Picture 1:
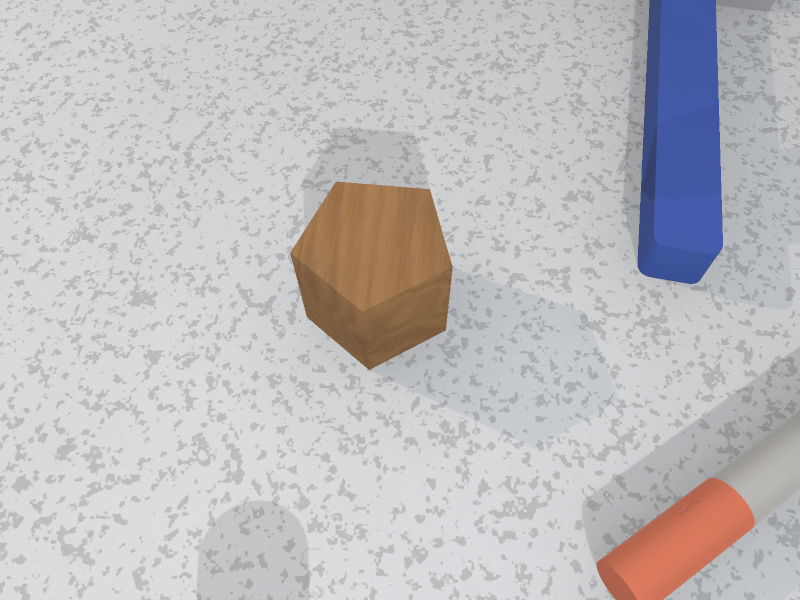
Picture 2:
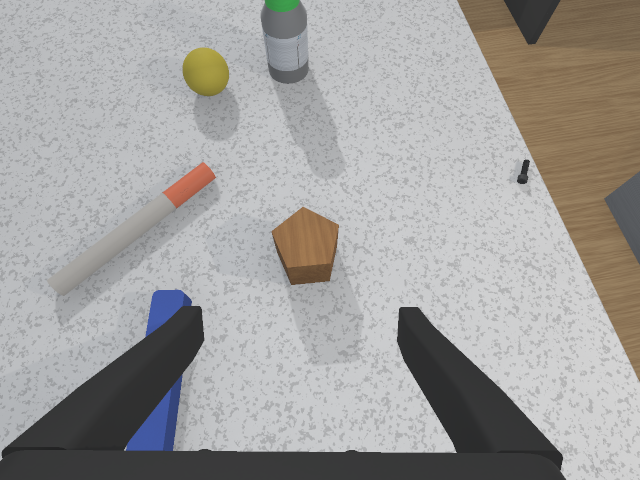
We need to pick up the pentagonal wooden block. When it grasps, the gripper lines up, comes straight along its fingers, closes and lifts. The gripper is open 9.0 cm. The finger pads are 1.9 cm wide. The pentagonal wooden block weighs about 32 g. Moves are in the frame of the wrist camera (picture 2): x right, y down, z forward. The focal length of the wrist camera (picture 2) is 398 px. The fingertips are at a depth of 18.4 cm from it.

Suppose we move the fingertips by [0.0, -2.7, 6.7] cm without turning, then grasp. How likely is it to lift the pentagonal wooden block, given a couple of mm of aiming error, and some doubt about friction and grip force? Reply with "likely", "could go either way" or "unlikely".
unlikely
